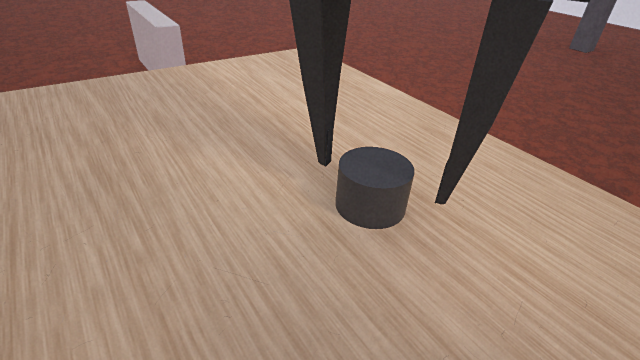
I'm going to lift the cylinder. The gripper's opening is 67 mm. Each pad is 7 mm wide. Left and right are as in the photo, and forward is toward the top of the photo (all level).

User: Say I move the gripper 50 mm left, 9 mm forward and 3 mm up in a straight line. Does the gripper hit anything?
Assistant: Yes.
